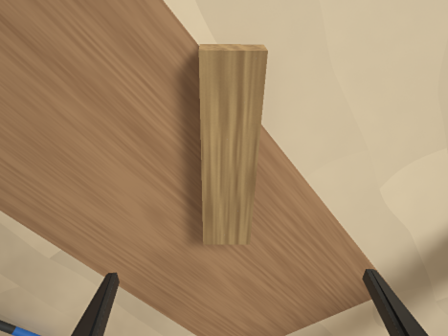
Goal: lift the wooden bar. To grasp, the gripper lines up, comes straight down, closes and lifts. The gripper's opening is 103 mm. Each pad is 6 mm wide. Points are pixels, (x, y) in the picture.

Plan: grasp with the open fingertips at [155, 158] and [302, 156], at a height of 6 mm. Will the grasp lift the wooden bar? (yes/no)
yes
